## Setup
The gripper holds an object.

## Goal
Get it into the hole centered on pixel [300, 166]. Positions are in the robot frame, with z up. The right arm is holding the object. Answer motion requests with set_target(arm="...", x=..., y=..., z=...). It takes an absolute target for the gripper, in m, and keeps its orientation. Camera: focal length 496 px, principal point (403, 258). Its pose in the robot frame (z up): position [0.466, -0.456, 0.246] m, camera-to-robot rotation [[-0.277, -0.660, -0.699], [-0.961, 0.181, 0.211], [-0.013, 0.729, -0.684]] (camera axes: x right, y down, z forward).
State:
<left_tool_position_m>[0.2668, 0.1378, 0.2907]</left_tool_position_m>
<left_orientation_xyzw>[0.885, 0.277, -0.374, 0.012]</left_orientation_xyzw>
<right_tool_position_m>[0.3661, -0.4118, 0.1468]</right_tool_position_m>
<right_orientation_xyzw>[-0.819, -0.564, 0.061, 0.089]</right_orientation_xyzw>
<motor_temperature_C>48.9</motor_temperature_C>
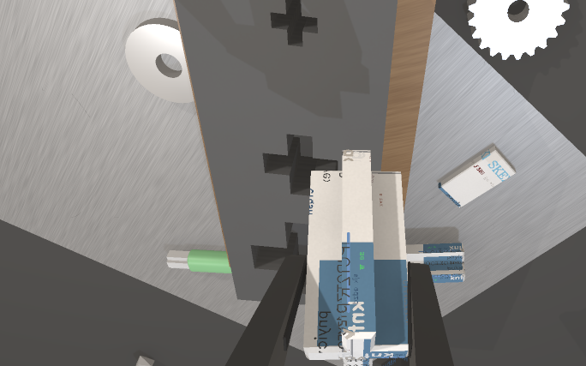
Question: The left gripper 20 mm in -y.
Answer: set_target(arm="left", x=0.2668, y=0.1178, z=0.2907)
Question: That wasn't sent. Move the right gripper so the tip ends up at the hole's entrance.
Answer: set_target(arm="right", x=0.3520, y=-0.3793, z=0.1112)
